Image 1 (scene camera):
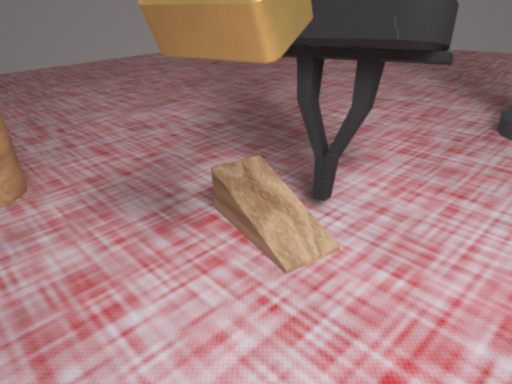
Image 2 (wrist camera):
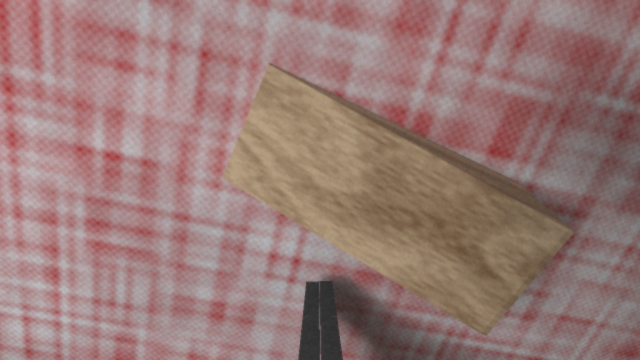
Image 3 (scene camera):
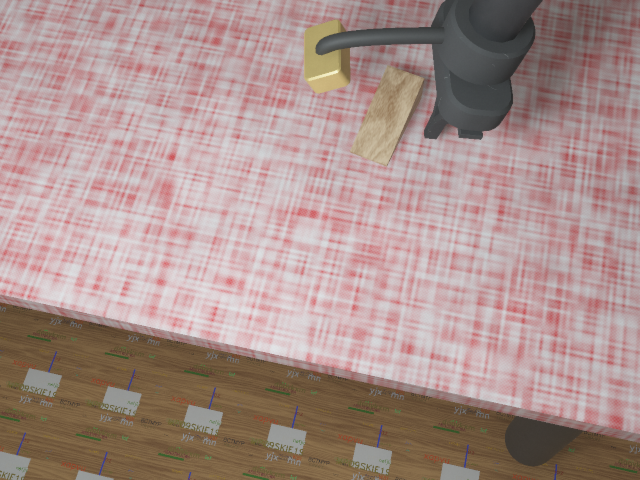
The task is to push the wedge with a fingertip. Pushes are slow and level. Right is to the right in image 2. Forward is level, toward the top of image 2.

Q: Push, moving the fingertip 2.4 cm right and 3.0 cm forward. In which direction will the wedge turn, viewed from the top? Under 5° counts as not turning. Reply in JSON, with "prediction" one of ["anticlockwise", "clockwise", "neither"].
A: {"prediction": "neither"}
